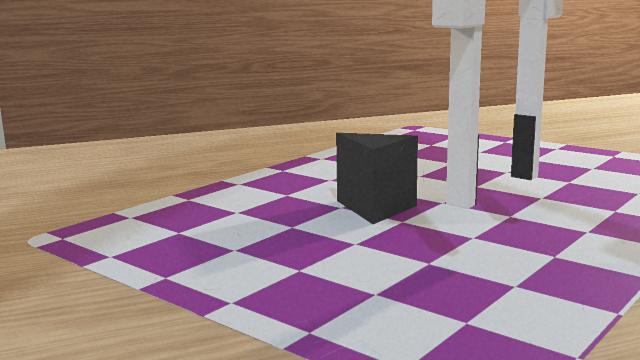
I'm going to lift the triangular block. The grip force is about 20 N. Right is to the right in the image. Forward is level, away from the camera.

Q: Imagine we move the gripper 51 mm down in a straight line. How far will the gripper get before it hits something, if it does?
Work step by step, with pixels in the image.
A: Path of the gripper's tip: (494, 190) to (489, 295)
Height above the table: 28 mm to -23 mm
After 29 mm, a finger hits the table at (472, 269).
Answer: About 29 mm
